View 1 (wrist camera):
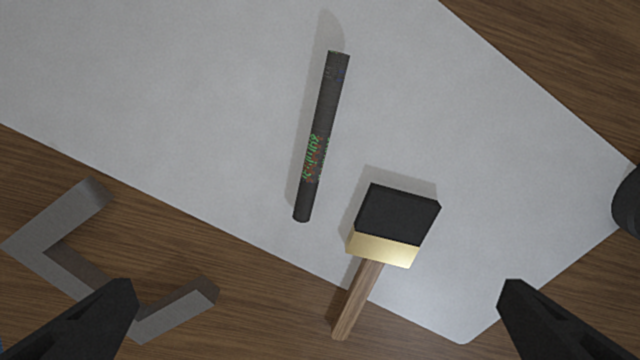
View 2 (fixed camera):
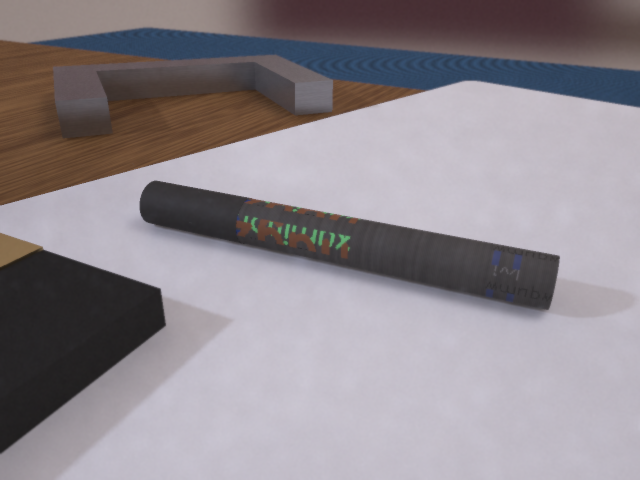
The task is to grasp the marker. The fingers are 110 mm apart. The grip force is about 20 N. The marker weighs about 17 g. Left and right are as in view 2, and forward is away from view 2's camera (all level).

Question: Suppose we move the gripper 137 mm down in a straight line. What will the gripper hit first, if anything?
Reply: Nothing
